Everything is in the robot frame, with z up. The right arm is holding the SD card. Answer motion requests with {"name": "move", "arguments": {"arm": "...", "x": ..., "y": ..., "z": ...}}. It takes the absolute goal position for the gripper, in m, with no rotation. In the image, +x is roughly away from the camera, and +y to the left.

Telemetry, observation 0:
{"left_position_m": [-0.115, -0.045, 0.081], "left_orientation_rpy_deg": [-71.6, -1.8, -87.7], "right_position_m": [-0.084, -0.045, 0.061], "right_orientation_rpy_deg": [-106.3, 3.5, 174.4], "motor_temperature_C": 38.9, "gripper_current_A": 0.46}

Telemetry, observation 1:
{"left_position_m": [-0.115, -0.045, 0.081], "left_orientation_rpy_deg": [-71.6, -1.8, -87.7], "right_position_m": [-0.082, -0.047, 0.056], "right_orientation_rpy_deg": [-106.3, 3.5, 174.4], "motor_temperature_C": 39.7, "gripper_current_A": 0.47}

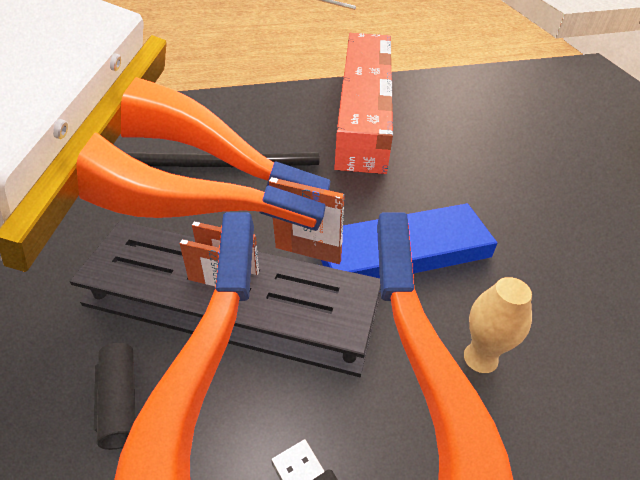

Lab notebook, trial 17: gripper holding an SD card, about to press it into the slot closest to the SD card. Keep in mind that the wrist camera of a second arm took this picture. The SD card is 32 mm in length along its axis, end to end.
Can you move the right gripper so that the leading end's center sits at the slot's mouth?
{"name": "move", "arguments": {"arm": "right", "x": -0.082, "y": -0.047, "z": 0.040}}
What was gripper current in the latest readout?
0.47 A
